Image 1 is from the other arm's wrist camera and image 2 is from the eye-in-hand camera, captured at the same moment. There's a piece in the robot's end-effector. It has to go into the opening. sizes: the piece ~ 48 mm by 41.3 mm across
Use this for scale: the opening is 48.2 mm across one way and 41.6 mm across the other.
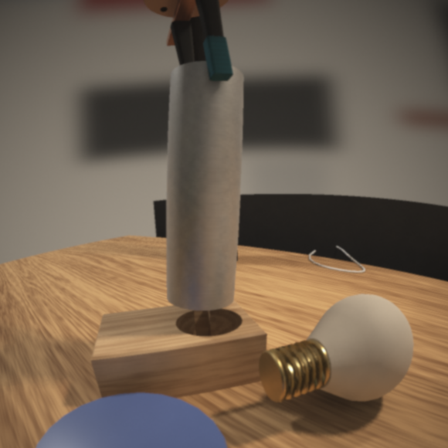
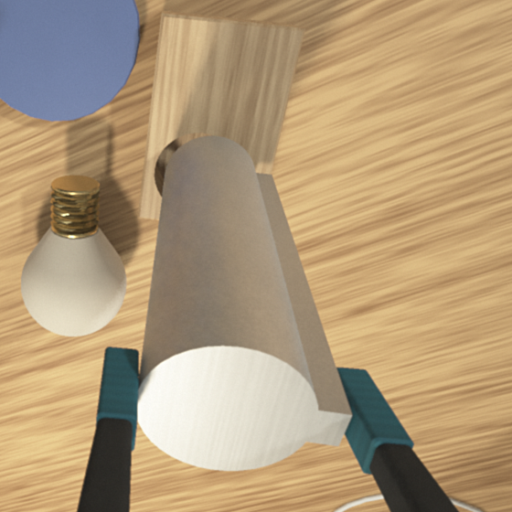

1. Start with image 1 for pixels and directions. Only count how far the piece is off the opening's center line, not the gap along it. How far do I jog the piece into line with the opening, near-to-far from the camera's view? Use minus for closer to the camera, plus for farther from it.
-3.9 mm
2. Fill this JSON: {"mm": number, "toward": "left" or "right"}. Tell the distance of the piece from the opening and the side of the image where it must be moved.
{"mm": 4.5, "toward": "right"}
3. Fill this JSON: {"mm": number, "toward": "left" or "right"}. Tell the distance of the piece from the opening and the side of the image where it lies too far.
{"mm": 4.5, "toward": "left"}
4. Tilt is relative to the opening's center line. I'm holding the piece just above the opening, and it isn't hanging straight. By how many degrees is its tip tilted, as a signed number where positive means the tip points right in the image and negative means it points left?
-5°
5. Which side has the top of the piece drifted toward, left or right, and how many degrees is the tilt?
Right, 5°
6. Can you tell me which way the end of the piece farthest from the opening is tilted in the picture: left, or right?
Right
